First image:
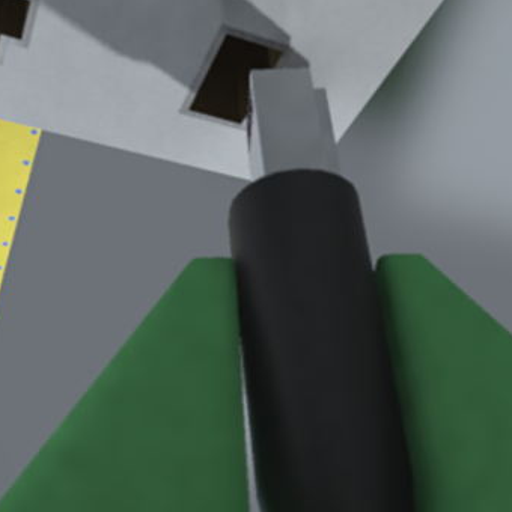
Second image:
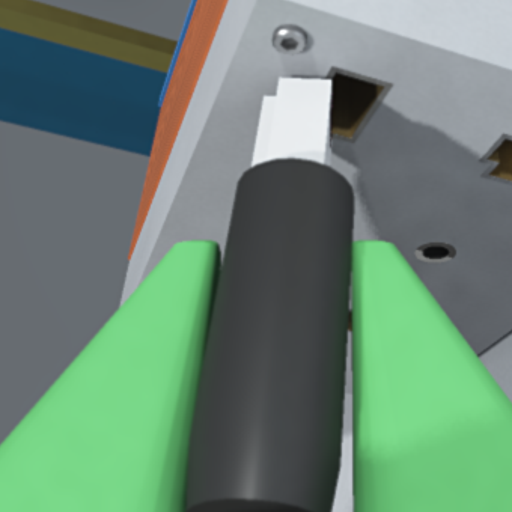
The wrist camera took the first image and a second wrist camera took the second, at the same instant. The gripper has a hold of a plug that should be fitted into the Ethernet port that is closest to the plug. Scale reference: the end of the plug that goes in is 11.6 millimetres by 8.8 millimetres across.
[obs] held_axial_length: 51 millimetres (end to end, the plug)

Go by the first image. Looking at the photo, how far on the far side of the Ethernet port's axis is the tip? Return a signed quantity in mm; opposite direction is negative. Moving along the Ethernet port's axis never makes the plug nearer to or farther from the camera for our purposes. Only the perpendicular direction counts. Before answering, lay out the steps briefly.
The first image: tip at (275, 103), Ethernet port at (234, 81)
The second image: tip at (307, 109), Ethernet port at (343, 106)
Let g be the gap along the axis, d the offset away from the first image's camera, and s the offset to the right in the first image
s ≈ 4.6 mm
In the first image it looks 2.8 mm out along the axis: 0.68 g + 0.74 d - 0.03 s = 2.8
In the second image it looks 0.5 mm out along the axis: 0.76 g - 0.64 d + 0.09 s = 0.5
Solving: g = 1.9 mm, d = 2.2 mm
=> 2.2
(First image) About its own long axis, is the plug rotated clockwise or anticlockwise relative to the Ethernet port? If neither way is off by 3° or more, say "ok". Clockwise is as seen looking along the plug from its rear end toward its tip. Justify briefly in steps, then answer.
Across its tip, its midline runs from (238, 105) to (313, 101)
Matched to the Ethernet port, that would run from (241, 95) to (308, 111)
So it's rolled about 22° anticlockwise
=> anticlockwise
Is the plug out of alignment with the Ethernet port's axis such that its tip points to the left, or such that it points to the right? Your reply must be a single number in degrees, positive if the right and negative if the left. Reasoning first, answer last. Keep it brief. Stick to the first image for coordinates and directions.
Tip at (275, 103)
30 mm back along its center line: (310, 335)
If it were straight, that would be at (303, 325)
The difference has a component of 6.4 px to the right
At about 10.17 px/mm, that's 6.4 / 10.17 = 0.6 mm
Its rear end leans asin(0.6 / 30) = 1° that way, so its tip points to the left
=> -1
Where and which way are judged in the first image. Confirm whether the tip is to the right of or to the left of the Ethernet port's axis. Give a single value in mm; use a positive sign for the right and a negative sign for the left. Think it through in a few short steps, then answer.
Tip at (275, 103), Ethernet port at (234, 81)
Gap along the axis ≈ 2.0 mm
Pushed straight in, it lands at (274, 91)
Its miss has a component of 39.0 px to the right
Scale that way ≈ 8.54 px/mm
Offset = 39.0 / 8.54 = 4.6 mm
=> 4.6
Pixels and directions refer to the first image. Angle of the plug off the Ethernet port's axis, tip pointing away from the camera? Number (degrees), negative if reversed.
-5
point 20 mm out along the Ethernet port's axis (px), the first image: (246, 218)
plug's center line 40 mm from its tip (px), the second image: (272, 401)
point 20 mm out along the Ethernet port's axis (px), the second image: (340, 234)
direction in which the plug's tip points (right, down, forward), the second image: [0.05, -0.73, 0.69]
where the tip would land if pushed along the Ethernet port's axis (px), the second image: (307, 98)
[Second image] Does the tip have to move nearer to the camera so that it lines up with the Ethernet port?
no
